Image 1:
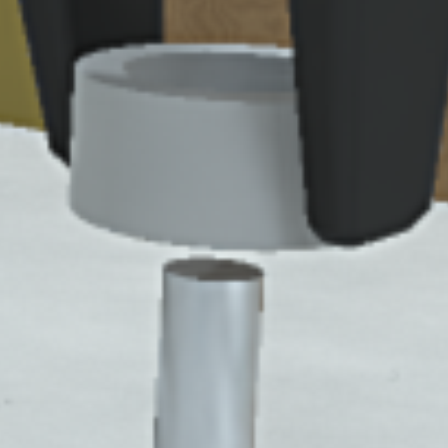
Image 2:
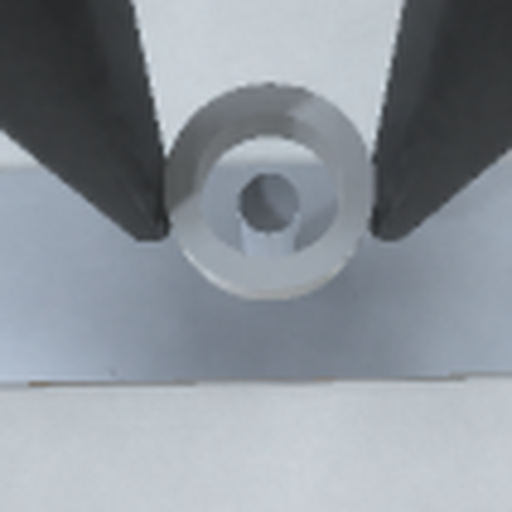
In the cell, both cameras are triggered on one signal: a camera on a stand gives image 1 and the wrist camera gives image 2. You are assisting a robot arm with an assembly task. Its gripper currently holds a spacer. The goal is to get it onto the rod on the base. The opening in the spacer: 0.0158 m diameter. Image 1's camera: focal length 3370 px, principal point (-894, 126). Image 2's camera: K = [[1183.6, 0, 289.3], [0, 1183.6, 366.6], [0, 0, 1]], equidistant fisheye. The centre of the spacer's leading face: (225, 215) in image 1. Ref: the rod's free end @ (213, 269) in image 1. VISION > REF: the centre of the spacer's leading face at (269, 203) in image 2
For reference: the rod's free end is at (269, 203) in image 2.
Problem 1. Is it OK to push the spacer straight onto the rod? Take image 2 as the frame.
Yes. It's lined up and straight, so guide it straight on.
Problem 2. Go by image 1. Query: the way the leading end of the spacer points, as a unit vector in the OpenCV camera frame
[0.01, 0.98, 0.21]
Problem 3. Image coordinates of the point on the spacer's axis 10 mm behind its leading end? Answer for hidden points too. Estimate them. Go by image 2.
(269, 186)
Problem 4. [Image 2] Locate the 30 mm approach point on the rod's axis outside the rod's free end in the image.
(268, 143)
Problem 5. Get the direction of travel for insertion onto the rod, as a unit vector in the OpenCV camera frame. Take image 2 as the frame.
[-0.02, 0.05, 1.00]
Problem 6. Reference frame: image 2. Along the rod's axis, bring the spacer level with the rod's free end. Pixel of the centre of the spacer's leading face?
(269, 210)
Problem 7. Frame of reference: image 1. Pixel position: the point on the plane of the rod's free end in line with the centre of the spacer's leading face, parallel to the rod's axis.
(221, 268)
